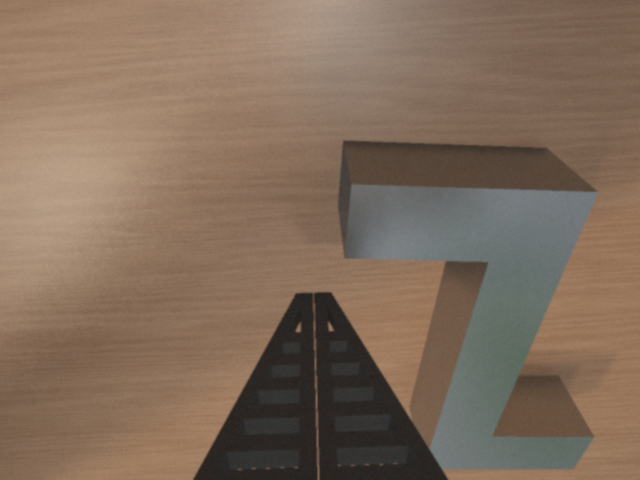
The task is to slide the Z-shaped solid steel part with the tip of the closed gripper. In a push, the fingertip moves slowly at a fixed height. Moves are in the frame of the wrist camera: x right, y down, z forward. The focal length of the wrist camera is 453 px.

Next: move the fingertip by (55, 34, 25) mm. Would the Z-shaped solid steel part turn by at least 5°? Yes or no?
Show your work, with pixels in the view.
The push goes from (313, 297) to (479, 392).
In the view, it goes mostly right.
The center of mass is at (476, 330). Projected to the push's height, it's at (484, 348).
The push's line passes below the center of mass.
Pushing right, below the center of mass, turns it counterclockwise.
Answer: Yes
